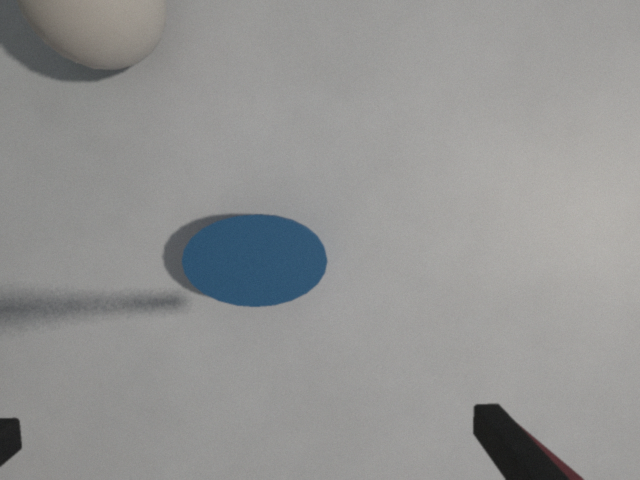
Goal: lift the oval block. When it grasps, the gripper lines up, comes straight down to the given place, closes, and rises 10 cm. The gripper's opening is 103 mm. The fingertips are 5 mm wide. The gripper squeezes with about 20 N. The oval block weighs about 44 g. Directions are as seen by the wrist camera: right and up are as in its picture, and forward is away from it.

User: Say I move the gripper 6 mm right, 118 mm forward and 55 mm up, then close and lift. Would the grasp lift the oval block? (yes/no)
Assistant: no

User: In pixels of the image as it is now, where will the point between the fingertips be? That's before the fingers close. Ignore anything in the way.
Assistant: (300, 216)

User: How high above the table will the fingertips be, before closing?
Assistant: 7 mm
